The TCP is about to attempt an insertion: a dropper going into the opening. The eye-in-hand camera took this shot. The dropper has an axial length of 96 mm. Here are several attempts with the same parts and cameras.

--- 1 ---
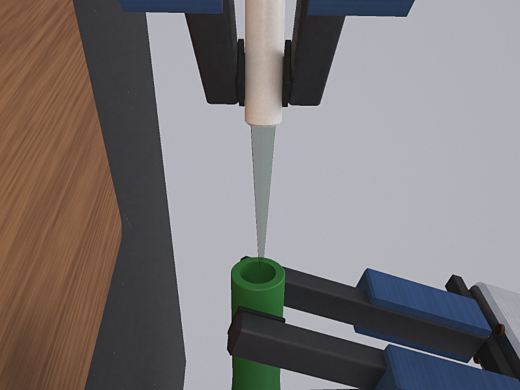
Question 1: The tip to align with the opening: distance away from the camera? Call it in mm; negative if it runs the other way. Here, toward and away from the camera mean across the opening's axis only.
3.8
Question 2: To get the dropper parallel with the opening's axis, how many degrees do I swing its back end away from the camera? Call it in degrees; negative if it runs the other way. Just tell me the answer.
-8
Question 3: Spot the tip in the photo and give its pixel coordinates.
(260, 266)
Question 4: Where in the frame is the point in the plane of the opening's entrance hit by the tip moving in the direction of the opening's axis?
(260, 278)
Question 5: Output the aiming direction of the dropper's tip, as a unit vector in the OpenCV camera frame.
[-0.01, 0.94, 0.35]

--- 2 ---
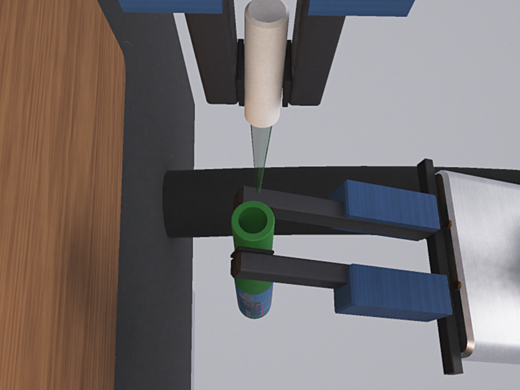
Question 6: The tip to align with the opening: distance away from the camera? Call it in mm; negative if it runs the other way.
-3.8
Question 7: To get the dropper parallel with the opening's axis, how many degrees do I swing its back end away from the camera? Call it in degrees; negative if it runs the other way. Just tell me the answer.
-4
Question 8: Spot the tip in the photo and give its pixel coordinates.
(258, 191)
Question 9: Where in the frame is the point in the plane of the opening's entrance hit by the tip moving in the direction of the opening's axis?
(257, 212)
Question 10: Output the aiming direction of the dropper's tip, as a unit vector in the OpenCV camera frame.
[-0.03, 0.49, 0.87]

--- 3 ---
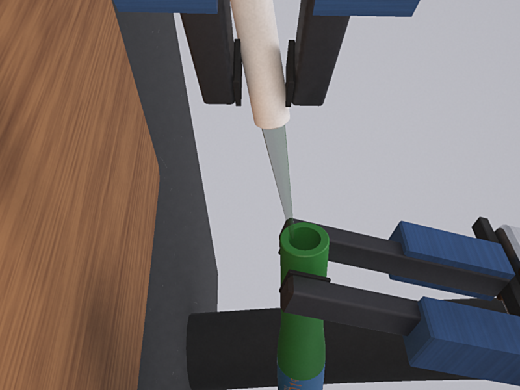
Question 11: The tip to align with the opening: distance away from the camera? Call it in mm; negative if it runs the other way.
6.7
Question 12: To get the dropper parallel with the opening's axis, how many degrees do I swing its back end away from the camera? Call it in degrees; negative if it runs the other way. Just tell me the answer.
-1
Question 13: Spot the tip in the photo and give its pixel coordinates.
(292, 236)
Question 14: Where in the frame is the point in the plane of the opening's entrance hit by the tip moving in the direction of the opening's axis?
(292, 250)
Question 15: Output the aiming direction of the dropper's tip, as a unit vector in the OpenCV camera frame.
[0.17, 0.78, 0.61]

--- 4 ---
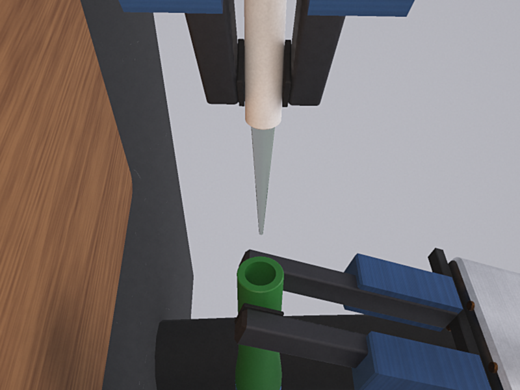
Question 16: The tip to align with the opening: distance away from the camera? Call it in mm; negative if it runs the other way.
0.0
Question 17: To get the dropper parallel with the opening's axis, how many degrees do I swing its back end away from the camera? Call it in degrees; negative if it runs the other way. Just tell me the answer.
0
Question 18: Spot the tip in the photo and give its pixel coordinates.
(261, 233)
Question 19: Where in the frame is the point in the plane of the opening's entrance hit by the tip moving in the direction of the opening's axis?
(260, 273)
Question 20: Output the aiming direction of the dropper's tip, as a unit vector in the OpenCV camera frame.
[-0.01, 0.76, 0.65]

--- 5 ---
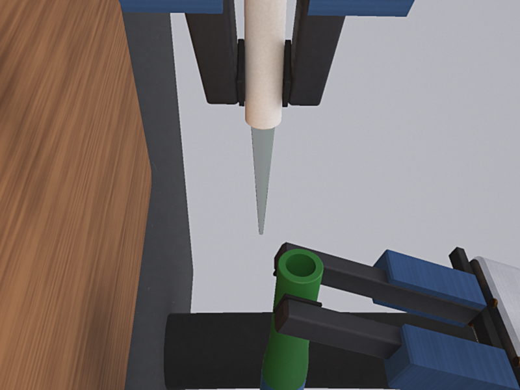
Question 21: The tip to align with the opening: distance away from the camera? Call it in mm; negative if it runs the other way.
9.0
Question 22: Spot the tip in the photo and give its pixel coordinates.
(261, 233)
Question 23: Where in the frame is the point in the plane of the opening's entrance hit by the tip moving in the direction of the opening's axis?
(257, 275)
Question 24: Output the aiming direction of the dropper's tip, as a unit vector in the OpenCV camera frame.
[-0.01, 0.76, 0.65]

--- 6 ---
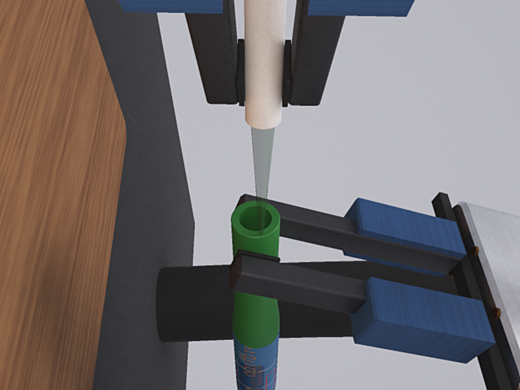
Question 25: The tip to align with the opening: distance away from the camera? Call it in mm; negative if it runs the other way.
8.1
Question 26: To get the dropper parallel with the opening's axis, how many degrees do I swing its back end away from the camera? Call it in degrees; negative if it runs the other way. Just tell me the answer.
-6
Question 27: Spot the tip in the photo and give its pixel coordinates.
(261, 233)
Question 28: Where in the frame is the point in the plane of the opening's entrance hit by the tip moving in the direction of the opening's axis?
(261, 233)
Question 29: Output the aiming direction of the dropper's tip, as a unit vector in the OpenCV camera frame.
[-0.01, 0.76, 0.65]

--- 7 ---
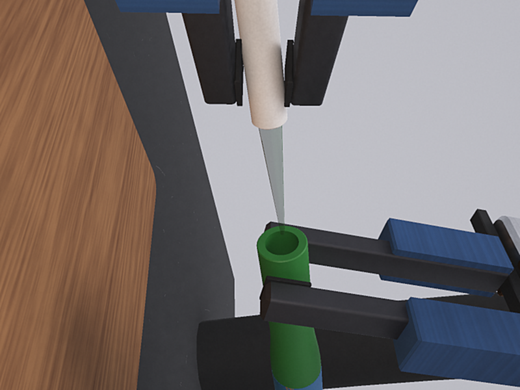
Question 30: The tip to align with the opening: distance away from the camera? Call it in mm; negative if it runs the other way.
-2.8
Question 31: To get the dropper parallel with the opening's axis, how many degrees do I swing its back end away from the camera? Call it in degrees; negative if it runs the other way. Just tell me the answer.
1
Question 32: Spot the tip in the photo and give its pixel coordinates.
(282, 233)
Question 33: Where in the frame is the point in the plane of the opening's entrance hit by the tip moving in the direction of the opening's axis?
(283, 237)
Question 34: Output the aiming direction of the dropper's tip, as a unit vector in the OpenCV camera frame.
[0.11, 0.76, 0.64]

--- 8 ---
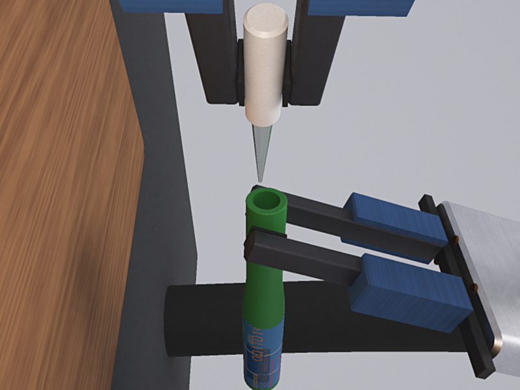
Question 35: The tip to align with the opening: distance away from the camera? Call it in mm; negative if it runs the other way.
14.6
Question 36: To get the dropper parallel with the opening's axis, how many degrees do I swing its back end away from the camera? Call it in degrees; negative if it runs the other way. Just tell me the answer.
25
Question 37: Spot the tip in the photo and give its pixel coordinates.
(260, 181)
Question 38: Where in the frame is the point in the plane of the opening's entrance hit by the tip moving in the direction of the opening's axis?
(259, 221)
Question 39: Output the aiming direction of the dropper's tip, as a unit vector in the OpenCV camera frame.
[-0.02, 0.41, 0.91]
